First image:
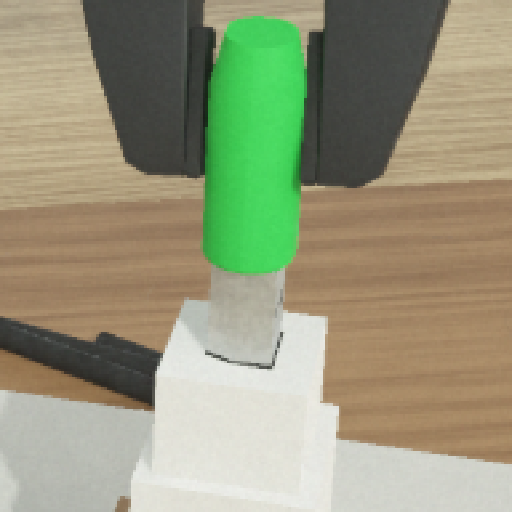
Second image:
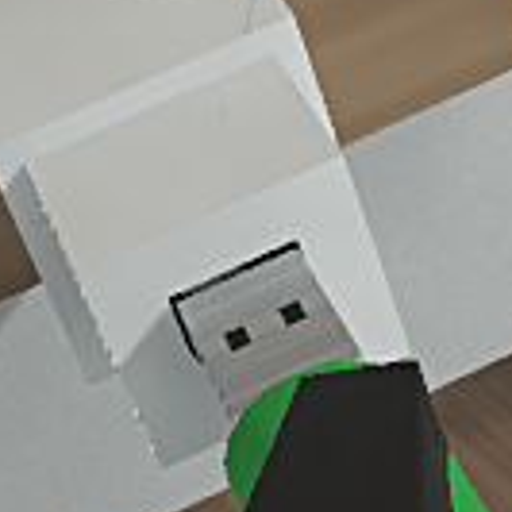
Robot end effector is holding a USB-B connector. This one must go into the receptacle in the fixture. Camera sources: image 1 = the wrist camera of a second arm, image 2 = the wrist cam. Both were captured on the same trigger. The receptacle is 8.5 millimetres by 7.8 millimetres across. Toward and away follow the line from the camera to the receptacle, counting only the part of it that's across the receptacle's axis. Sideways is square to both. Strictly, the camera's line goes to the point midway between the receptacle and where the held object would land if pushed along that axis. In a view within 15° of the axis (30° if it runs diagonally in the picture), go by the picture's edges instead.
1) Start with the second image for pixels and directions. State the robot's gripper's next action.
It's lined up and straight, so push it straight in.
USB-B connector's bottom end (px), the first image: [243, 344]
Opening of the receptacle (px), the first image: [243, 345]
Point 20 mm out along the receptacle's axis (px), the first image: [253, 186]
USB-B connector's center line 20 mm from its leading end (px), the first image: [252, 185]
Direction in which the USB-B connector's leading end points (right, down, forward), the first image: [-0.01, 0.90, 0.43]
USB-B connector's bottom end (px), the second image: [252, 317]
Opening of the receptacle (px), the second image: [251, 315]
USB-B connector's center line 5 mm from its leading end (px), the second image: [278, 363]
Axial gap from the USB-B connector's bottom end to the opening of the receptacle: 0.2 mm
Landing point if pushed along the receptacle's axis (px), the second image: [251, 315]
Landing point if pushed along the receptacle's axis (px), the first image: [243, 345]
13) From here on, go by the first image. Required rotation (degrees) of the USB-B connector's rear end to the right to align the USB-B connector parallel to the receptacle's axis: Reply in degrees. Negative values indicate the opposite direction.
0.0
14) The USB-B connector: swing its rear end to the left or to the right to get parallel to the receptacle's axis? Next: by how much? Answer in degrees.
0.0°
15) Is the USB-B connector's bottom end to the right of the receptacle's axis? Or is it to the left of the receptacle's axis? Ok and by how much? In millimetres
0.0 mm
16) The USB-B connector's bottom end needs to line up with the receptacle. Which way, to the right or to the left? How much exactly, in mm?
0.0 mm
